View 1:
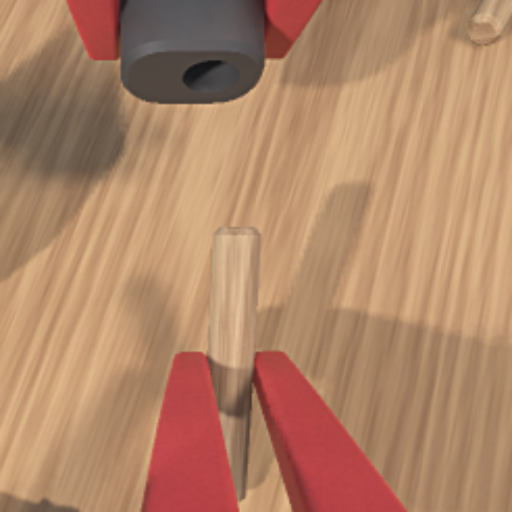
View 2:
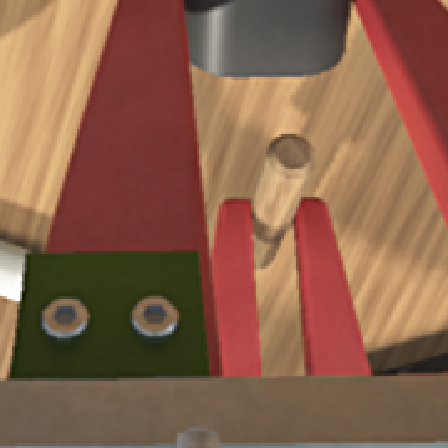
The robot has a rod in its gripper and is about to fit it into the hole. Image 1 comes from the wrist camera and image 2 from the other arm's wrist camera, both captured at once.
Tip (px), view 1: [237, 227]
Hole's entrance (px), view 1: [211, 77]
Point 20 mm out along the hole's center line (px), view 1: [213, 176]
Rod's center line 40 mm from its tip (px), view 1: [227, 423]
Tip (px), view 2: [292, 153]
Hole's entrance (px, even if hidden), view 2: [281, 45]
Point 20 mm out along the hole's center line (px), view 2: [273, 132]
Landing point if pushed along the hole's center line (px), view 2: [306, 33]
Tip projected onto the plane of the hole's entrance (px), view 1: [233, 86]
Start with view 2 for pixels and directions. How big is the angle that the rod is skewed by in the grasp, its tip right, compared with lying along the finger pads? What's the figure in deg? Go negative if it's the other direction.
1
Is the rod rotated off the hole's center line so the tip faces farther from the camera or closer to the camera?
Closer
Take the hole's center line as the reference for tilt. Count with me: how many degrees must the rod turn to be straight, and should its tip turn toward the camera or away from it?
20 degrees, away from the camera.
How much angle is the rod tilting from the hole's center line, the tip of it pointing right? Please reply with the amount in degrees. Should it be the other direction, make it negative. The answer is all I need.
6
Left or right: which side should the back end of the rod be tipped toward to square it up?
Right
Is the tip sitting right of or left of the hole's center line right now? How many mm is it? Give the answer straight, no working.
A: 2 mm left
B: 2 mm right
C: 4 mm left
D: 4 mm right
D
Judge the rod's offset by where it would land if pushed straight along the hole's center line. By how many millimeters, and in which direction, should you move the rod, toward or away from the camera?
4 mm toward the camera
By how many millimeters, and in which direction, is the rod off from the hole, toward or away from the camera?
4 mm away from the camera
